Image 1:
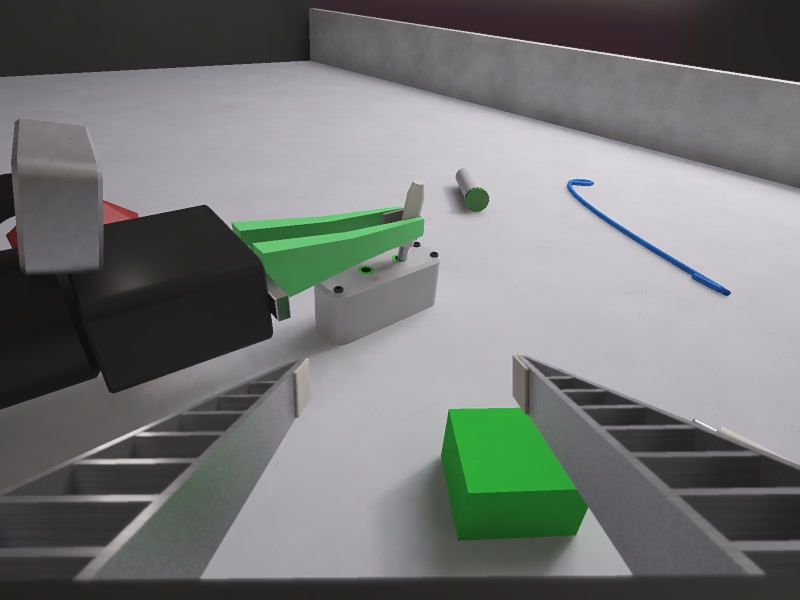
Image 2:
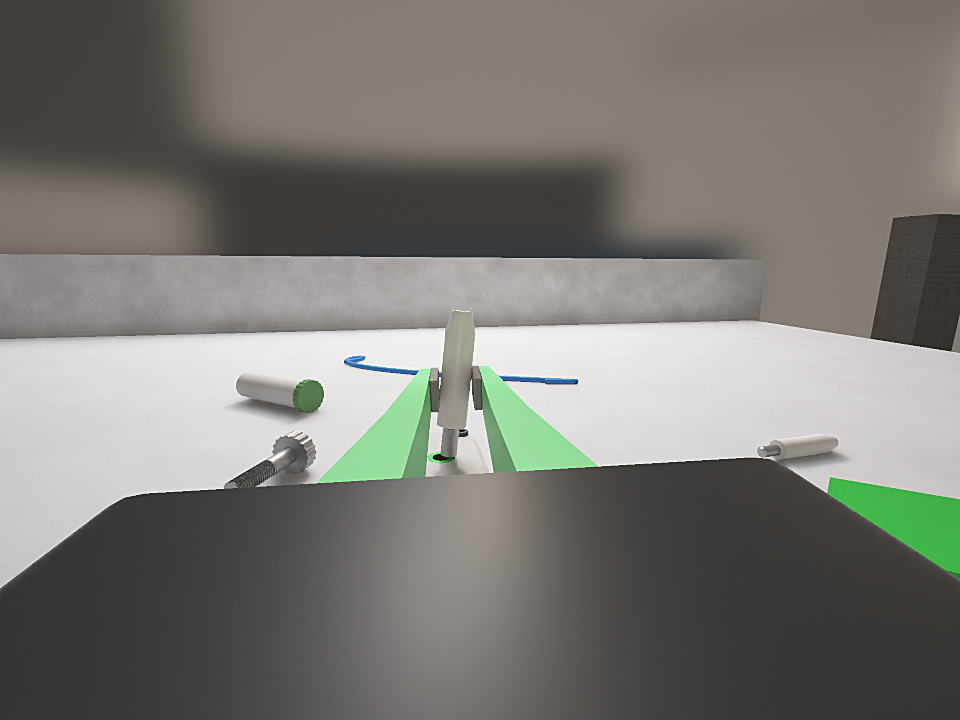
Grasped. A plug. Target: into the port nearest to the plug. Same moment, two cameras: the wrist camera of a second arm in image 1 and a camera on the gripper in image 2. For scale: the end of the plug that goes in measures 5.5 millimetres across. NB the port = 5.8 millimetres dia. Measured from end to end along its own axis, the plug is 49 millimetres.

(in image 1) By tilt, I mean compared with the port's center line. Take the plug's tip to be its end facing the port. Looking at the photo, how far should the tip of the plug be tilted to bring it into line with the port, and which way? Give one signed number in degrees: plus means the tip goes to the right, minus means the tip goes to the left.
7°

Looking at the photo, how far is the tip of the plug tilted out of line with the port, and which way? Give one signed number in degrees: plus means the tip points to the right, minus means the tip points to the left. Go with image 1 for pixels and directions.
-7°

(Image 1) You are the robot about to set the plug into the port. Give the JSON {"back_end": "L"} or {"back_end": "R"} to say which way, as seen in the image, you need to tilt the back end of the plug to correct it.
{"back_end": "L"}

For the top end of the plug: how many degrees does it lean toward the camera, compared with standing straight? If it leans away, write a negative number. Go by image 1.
+2°

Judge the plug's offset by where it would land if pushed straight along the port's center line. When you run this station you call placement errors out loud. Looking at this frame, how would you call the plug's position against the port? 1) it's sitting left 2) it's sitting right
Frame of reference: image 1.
2

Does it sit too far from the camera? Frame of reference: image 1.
No.

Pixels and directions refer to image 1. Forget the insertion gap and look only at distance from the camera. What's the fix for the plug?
Move it away from the camera.
